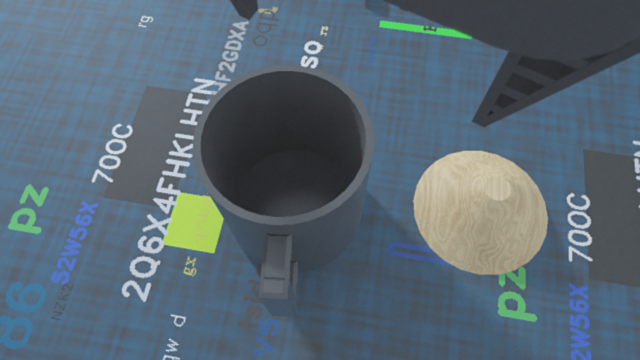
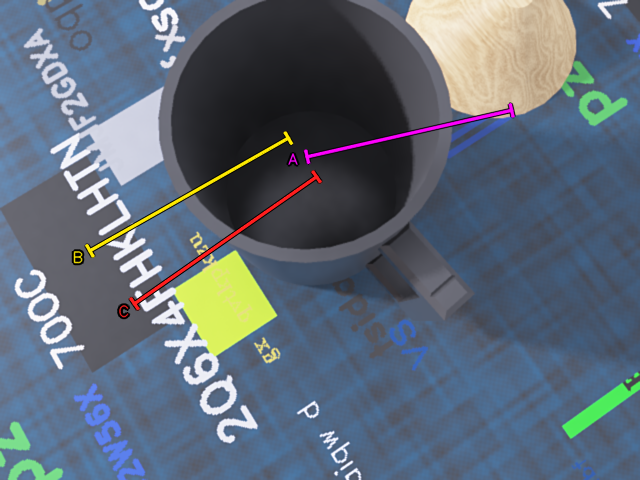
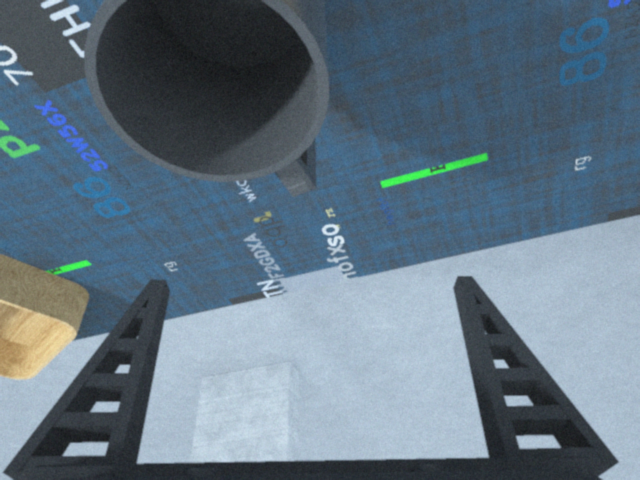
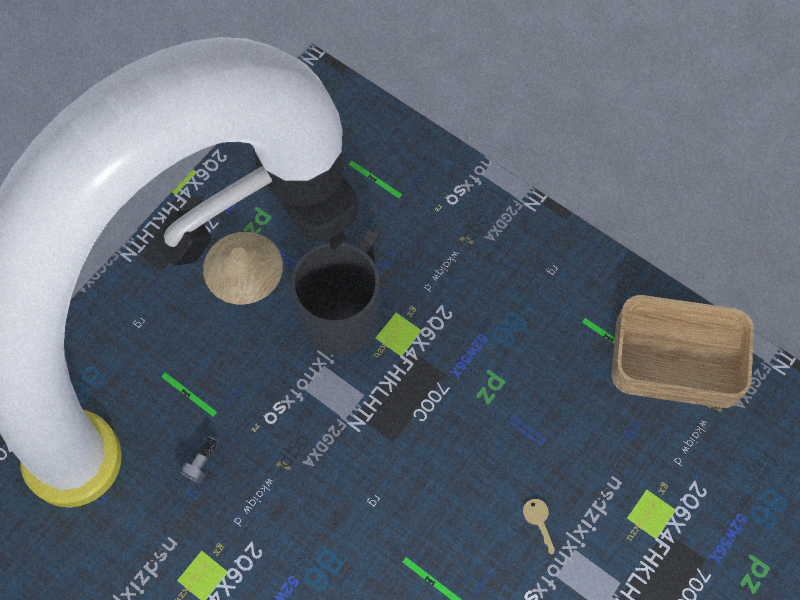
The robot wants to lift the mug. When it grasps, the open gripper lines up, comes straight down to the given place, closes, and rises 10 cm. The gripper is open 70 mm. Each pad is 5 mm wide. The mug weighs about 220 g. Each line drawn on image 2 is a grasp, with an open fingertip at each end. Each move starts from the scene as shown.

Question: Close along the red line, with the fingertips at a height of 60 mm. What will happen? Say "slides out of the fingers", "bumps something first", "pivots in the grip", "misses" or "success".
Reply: success

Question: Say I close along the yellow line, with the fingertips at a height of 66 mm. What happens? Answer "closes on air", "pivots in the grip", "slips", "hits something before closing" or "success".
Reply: success

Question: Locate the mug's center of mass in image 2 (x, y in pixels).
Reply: (319, 181)
